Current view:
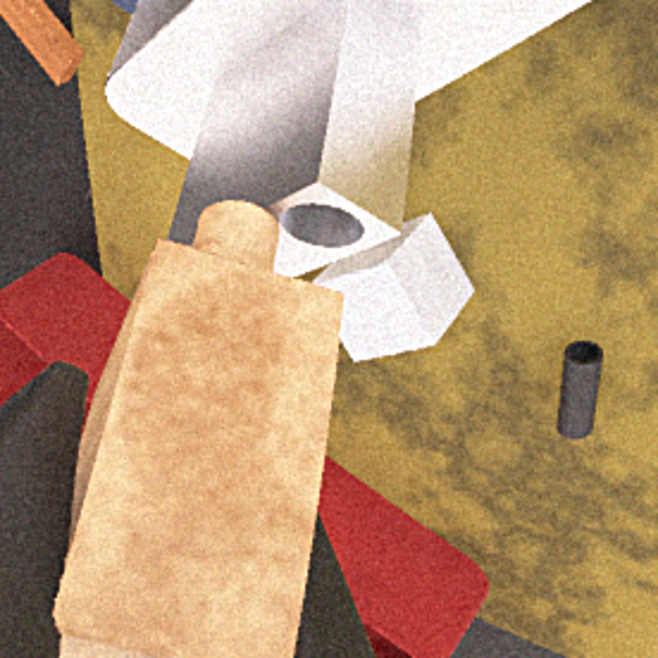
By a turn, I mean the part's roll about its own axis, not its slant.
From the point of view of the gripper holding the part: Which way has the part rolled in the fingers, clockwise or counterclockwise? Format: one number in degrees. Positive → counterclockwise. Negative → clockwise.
25

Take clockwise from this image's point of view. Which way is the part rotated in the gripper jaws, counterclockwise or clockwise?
counterclockwise

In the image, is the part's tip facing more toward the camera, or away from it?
away
